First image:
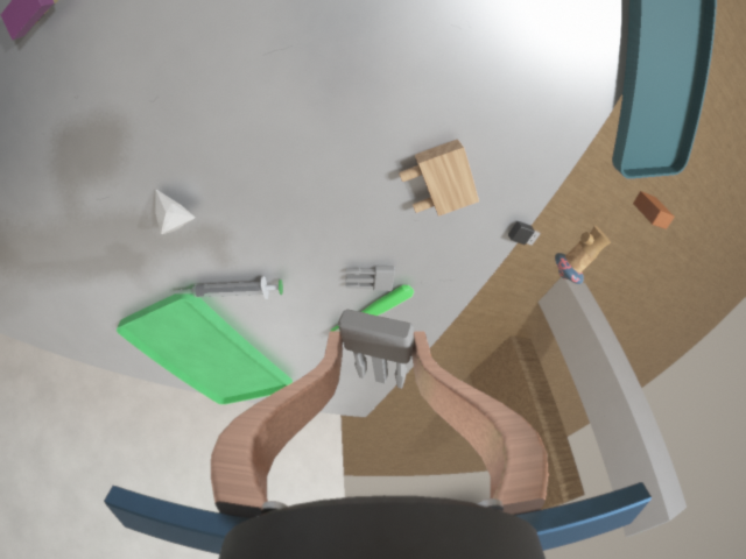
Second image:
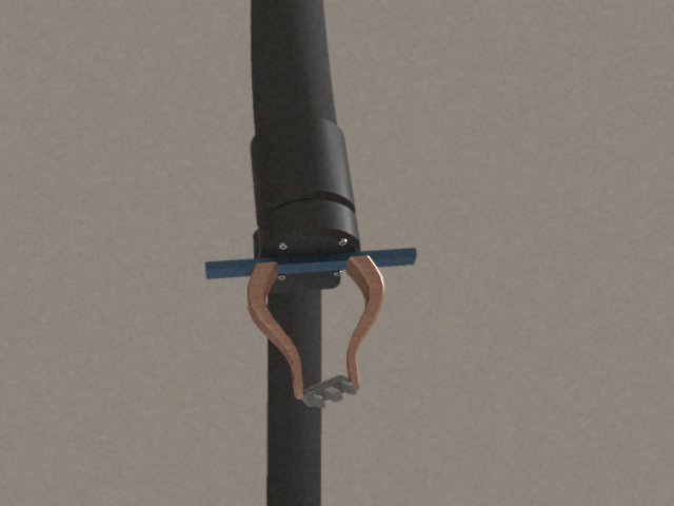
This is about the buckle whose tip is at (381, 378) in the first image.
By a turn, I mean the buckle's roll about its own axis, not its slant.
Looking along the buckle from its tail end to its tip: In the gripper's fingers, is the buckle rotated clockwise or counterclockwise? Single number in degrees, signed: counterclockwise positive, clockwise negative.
-18
